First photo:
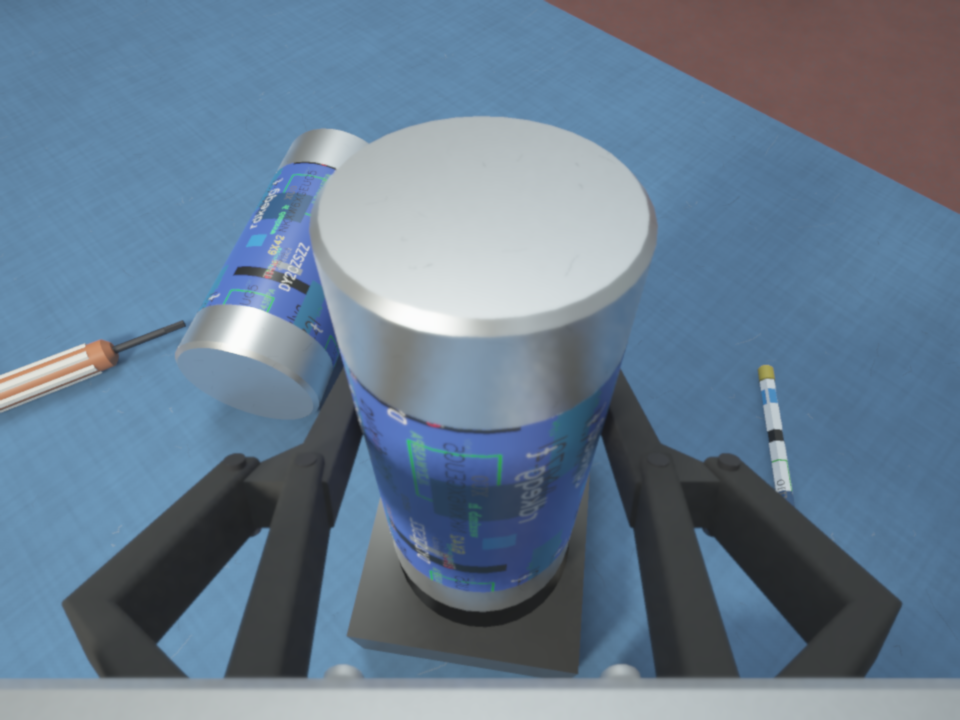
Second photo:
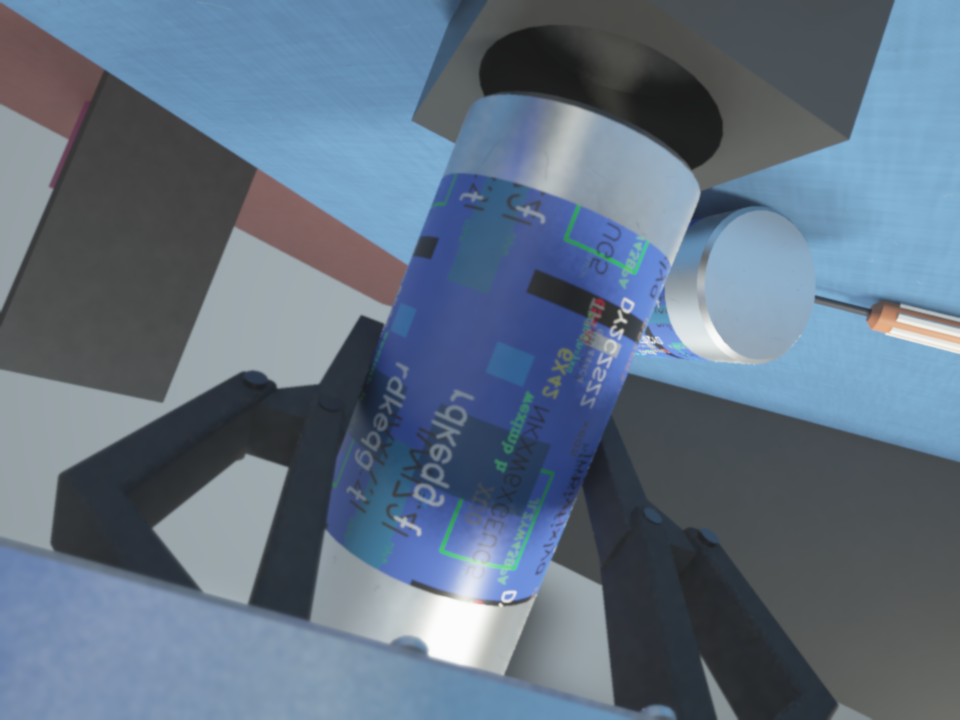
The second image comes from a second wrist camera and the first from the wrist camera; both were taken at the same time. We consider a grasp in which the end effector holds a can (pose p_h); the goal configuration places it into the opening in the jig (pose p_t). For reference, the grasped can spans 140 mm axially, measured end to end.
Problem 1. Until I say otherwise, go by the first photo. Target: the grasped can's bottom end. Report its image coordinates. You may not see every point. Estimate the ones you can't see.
[480, 522]
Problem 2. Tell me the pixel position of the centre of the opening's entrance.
[483, 534]
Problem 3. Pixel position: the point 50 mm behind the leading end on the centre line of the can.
[481, 451]
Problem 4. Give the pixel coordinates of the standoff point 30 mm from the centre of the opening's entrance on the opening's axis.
[483, 509]
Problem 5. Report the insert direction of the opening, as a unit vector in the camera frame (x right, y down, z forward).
[0.00, 0.52, 0.85]
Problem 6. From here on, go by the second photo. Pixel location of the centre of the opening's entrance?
[595, 114]
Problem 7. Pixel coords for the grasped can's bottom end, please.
[583, 154]
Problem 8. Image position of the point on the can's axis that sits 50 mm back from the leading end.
[513, 329]
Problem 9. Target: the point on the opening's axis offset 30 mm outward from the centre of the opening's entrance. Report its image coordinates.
[557, 219]
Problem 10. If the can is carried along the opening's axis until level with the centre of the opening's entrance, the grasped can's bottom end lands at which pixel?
[595, 118]
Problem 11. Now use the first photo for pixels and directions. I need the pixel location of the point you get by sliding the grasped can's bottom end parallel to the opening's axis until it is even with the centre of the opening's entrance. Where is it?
[480, 530]
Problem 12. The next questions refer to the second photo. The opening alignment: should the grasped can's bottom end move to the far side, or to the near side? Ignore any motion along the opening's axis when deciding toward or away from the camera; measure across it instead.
near side
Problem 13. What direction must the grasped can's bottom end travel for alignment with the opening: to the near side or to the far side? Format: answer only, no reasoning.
near side
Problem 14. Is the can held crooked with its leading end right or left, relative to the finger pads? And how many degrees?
0°
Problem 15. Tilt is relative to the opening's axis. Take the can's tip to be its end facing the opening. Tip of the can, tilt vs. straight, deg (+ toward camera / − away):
7°
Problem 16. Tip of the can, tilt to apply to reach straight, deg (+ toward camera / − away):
-7°
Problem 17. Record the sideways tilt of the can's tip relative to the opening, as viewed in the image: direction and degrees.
Right, 2°
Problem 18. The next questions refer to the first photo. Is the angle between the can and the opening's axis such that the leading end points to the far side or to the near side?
near side
